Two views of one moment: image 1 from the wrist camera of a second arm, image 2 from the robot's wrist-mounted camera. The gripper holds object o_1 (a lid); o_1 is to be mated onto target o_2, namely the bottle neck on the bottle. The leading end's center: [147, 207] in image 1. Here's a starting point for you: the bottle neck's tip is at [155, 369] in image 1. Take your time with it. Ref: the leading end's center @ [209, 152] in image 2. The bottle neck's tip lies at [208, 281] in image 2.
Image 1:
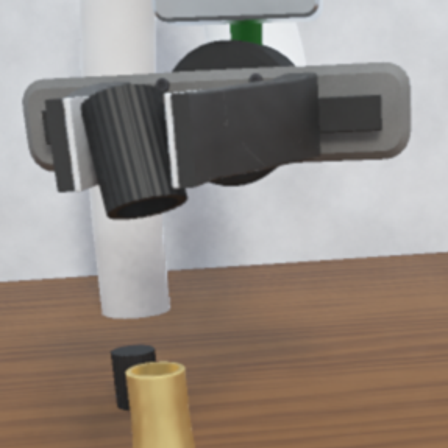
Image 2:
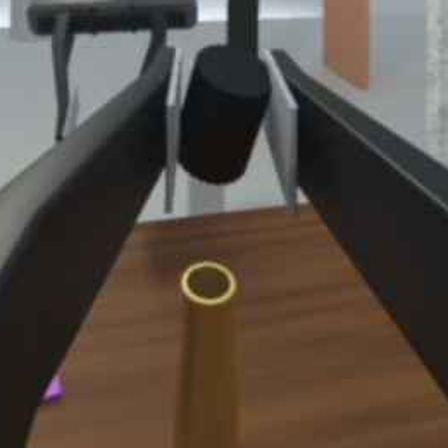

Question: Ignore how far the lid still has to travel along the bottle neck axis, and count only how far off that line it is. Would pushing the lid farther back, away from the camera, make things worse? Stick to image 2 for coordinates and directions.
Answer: No

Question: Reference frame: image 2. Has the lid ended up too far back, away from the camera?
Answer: No

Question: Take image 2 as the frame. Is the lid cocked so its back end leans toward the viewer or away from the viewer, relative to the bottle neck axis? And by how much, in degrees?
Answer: Toward, 16 degrees

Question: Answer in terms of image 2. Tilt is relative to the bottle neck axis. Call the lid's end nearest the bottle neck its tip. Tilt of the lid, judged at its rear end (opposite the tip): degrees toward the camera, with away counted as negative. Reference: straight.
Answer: 16°
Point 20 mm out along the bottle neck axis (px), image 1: [147, 296]
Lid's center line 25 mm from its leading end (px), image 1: [123, 112]
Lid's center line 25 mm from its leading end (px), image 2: [232, 78]
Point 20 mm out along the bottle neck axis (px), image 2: [209, 213]
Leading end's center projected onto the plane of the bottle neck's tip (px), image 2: [207, 302]
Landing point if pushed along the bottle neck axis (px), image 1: [163, 361]
